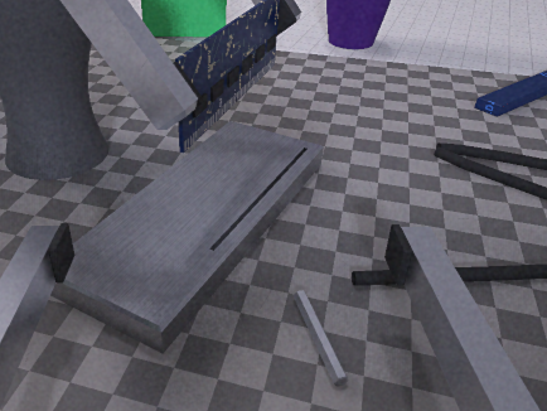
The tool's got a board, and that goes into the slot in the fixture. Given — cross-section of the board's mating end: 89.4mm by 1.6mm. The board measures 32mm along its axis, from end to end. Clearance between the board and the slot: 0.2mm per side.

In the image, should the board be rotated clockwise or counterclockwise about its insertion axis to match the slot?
clockwise

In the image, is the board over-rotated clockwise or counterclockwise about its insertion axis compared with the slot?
counterclockwise

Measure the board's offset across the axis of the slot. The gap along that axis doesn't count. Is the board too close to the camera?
No.

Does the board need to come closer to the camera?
Yes.

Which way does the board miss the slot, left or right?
left

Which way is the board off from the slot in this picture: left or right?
left

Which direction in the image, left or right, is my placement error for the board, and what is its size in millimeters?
Left, 14.8 mm
